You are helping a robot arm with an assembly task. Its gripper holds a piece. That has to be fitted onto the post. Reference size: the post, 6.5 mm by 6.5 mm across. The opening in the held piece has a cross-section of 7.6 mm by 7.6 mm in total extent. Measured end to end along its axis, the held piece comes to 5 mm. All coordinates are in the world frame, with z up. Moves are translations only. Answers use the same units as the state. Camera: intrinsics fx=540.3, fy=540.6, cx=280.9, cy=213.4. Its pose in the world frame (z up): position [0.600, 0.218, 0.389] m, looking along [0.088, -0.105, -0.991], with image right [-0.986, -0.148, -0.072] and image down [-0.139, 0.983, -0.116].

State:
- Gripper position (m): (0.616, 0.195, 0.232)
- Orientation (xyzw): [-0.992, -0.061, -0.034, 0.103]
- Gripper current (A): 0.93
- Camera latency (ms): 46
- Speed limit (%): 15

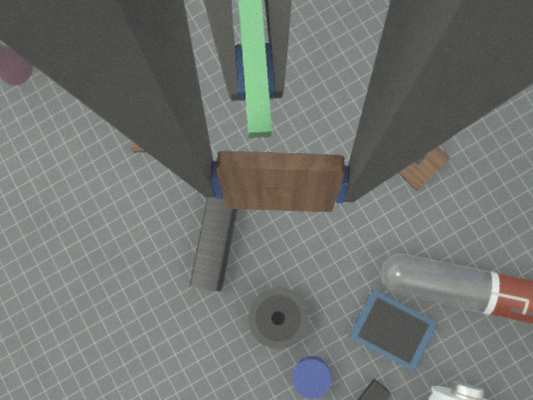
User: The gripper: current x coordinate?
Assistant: 0.616
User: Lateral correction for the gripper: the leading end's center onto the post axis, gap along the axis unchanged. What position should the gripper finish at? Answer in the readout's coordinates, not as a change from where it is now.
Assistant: (0.621, 0.196, 0.234)
